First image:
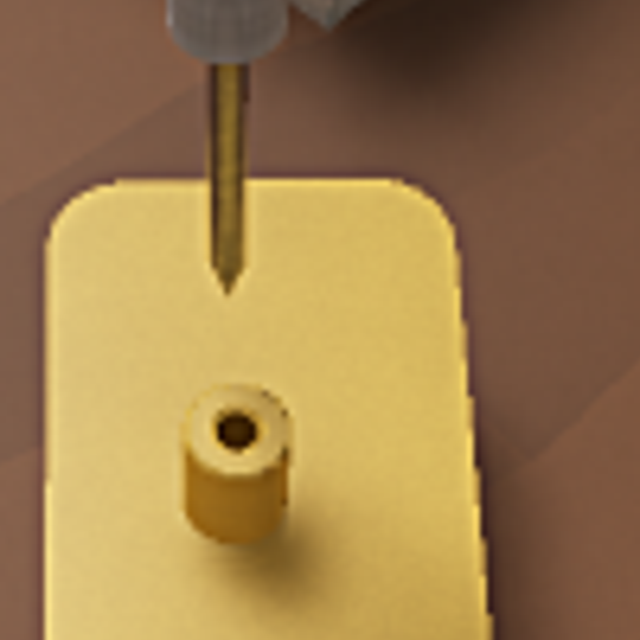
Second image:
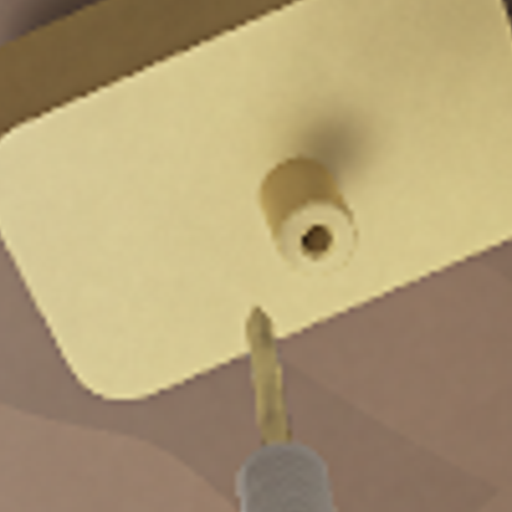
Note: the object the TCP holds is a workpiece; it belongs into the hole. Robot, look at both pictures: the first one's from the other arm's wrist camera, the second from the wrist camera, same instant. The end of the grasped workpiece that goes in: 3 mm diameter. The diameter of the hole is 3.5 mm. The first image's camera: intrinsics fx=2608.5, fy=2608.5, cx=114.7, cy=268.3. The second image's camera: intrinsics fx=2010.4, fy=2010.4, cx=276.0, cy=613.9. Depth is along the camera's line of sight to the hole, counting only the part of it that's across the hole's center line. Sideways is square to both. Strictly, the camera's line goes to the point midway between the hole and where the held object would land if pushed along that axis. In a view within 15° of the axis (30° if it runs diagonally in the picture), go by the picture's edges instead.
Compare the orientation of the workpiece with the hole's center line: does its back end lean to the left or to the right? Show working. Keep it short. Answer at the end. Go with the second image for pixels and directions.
Tip at [256, 305]
30 mm back along its center line: [279, 458]
If it were straight, that would be at [306, 443]
The difference has a component of 30.8 px to the left
At about 10.28 px/mm, that's 30.8 / 10.28 = 3.0 mm
Its back end leans asin(3.0 / 30) = 6° that way, so its tip points to the right
Final answer: Left
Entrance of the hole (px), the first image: [237, 428]
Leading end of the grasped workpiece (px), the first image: [228, 294]
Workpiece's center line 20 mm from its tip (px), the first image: [227, 139]
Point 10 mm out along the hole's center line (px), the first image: [240, 370]
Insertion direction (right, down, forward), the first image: [0.02, 0.52, 0.86]
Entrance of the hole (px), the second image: [318, 241]
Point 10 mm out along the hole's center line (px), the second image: [335, 280]
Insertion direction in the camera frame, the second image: [-0.17, -0.57, 0.80]
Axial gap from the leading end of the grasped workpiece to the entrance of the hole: 6.8 mm
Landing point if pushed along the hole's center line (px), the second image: [246, 278]
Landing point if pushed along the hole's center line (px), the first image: [226, 334]

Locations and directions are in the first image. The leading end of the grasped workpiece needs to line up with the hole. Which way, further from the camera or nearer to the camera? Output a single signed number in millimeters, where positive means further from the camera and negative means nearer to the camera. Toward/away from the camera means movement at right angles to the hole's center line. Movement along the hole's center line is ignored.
-9.0

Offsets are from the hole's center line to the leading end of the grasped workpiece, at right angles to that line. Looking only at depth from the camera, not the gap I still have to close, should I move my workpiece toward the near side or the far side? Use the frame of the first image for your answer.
Toward the near side.

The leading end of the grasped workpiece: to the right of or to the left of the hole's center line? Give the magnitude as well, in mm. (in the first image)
1.3 mm left
